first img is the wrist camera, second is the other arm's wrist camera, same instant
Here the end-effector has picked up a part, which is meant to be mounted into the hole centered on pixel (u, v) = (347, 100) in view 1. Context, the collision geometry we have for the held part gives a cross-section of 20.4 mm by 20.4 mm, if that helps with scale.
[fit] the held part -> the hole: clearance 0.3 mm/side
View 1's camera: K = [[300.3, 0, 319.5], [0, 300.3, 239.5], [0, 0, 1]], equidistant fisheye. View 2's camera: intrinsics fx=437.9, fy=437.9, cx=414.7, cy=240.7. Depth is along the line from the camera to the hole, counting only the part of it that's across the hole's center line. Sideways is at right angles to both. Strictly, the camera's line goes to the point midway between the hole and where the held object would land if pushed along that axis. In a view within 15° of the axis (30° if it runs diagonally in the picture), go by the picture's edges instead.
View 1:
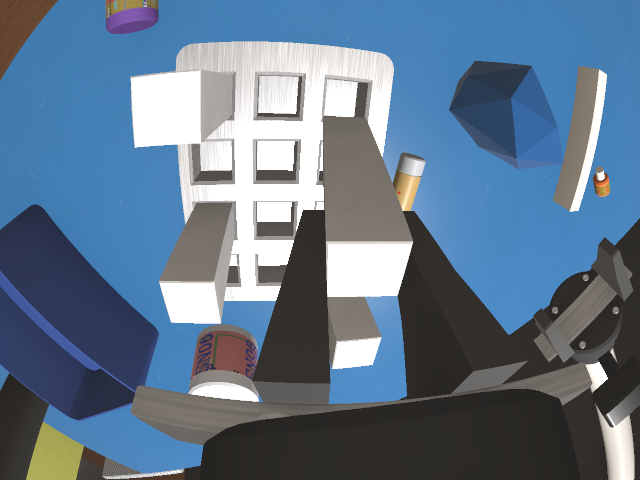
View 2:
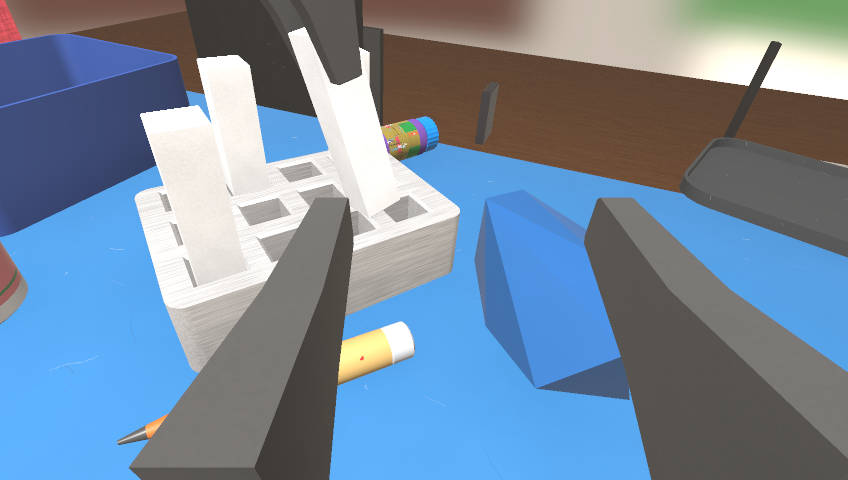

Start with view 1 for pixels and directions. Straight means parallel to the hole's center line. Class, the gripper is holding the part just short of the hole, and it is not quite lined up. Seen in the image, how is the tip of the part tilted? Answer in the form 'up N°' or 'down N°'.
up 14°
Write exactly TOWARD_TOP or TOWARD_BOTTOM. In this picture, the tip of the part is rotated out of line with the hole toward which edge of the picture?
TOWARD_TOP
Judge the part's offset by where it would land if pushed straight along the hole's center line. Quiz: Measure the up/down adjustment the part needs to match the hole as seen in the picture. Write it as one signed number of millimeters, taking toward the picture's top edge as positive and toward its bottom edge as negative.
+16.9 mm
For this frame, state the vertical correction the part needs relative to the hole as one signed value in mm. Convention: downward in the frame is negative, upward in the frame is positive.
+16.9 mm
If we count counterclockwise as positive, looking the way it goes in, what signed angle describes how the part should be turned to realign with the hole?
-6°
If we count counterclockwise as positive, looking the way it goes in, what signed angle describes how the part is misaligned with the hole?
6°
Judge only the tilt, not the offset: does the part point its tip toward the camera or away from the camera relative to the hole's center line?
Away
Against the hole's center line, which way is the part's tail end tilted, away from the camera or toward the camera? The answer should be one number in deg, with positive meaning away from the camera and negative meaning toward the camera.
-3
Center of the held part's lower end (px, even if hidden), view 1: [343, 135]
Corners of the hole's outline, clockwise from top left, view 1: [328, 78], [369, 82], [364, 122], [324, 119]
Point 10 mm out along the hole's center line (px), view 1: [352, 101]
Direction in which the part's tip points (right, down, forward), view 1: [0.00, -0.66, 0.75]
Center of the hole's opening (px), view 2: [403, 206]
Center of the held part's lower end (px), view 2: [374, 203]
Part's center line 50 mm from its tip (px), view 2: [346, 114]
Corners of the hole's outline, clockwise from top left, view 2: [377, 202], [408, 192], [429, 210], [397, 220]
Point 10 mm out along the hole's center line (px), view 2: [403, 190]
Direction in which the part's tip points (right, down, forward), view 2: [0.21, 0.78, 0.59]
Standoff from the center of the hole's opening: 0.60 cm
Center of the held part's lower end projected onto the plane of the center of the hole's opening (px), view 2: [374, 212]
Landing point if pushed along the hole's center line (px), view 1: [340, 133]
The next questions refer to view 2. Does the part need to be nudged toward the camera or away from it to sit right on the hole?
Away from it
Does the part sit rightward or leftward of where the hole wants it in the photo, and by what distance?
Leftward, 15.8 mm
